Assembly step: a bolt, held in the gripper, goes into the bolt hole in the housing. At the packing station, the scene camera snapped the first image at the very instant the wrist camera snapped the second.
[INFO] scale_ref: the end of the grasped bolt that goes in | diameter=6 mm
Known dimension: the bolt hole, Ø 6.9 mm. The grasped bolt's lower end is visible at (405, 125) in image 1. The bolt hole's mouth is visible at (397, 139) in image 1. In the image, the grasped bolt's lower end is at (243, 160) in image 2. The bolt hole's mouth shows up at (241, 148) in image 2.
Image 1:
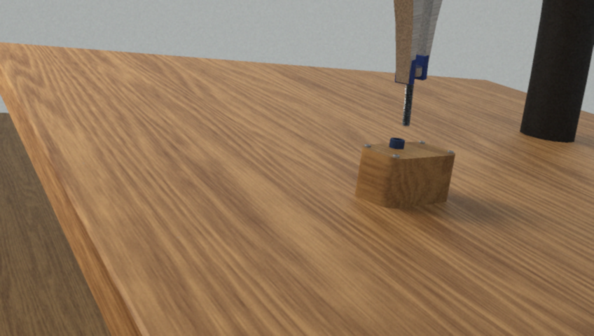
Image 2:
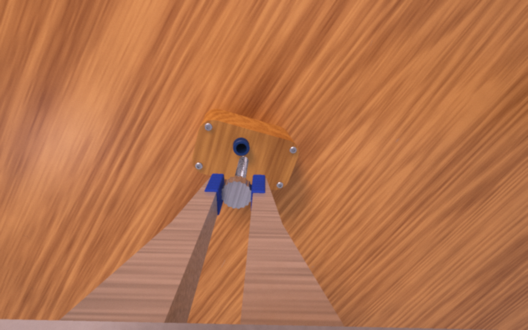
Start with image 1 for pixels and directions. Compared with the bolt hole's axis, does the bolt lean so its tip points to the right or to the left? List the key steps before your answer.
Tip at (405, 125)
20 mm back along its center line: (408, 98)
If it were straight, that would be at (410, 97)
The difference has a component of 1.8 px to the left
At about 1.42 px/mm, that's 1.8 / 1.42 = 1.3 mm
Its back end leans asin(1.3 / 20) = 4° that way, so its tip points to the right
Final answer: right
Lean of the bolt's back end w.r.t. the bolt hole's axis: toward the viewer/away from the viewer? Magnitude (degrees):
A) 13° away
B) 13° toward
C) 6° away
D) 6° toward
D
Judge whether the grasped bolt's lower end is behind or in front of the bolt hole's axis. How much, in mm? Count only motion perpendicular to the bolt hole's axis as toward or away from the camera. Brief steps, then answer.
Image 1: tip at (405, 125), bolt hole at (397, 139)
Image 2: tip at (243, 160), bolt hole at (241, 148)
Let g be the gap along the axis, d the offset away from image 1's camera, and s the offset to the right in image 1
s ≈ 4.0 mm
In image 1 it looks 10.8 mm out along the axis: 0.98 g + 0.19 d = 10.8
In image 2 it looks 0.7 mm across the axis (right is positive): 0.94 d + 0.34 s = 0.7
Solving: g = 11.2 mm, d = -0.7 mm
Final answer: 0.7 mm in front
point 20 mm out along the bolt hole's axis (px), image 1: (402, 112)
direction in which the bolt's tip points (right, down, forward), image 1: [-0.05, 0.94, 0.33]
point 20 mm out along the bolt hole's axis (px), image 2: (242, 160)
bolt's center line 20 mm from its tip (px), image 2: (240, 174)
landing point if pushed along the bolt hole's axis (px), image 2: (243, 154)
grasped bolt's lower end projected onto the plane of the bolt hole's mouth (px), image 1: (403, 140)
